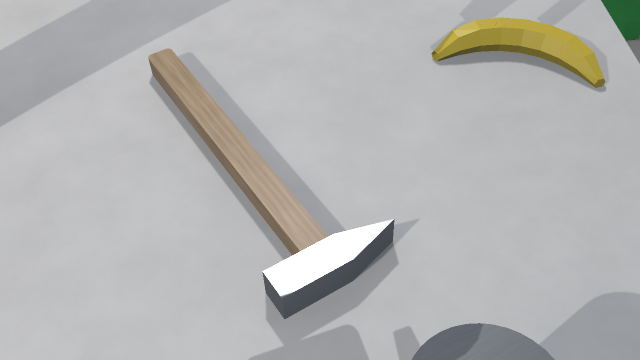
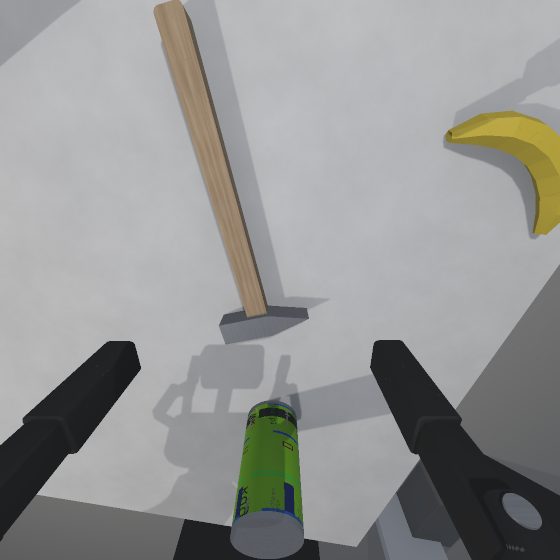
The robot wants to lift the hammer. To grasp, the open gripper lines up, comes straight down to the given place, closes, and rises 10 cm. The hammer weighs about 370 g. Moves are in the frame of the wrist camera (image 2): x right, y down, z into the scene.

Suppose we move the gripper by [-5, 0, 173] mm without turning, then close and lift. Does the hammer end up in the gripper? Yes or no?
Yes

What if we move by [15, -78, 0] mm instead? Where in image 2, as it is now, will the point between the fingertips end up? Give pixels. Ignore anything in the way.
[296, 132]

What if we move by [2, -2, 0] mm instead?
[259, 349]
